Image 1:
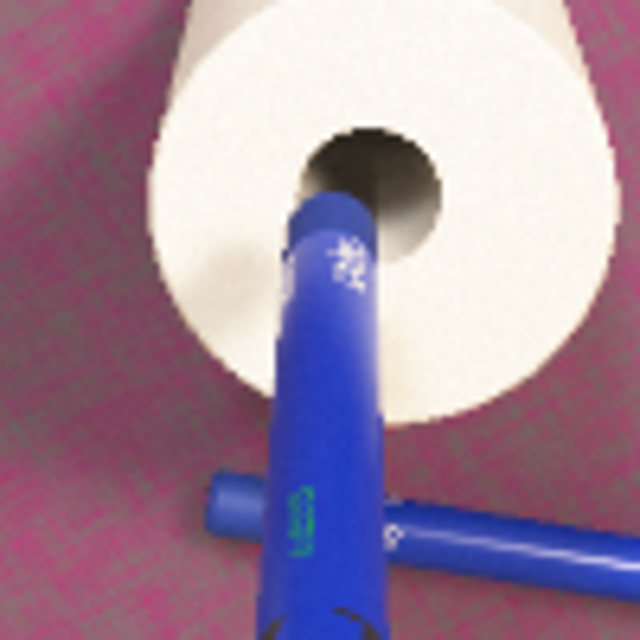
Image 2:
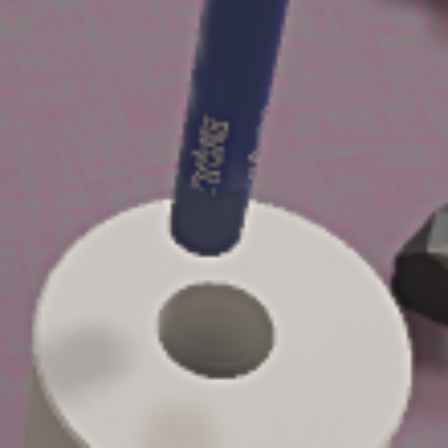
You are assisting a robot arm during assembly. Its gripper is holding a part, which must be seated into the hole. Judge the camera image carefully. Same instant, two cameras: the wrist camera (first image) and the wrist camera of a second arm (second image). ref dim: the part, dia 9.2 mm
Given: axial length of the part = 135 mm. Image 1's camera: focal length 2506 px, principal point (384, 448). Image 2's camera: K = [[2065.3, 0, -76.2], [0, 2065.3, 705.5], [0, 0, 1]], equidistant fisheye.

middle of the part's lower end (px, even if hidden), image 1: (330, 232)
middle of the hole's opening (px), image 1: (369, 198)
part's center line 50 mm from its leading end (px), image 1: (326, 433)
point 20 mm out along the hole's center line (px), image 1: (370, 261)
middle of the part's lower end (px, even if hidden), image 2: (204, 232)
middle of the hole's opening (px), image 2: (215, 329)
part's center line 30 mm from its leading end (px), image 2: (233, 70)
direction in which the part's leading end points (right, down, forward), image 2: [0.00, 0.42, 0.91]
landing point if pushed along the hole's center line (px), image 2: (190, 310)
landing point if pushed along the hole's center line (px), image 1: (331, 181)
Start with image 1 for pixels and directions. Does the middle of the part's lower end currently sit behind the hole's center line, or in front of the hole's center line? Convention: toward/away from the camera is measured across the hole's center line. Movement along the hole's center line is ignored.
in front
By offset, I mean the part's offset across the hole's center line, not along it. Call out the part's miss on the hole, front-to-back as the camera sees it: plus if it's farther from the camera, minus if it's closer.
-1.9 mm
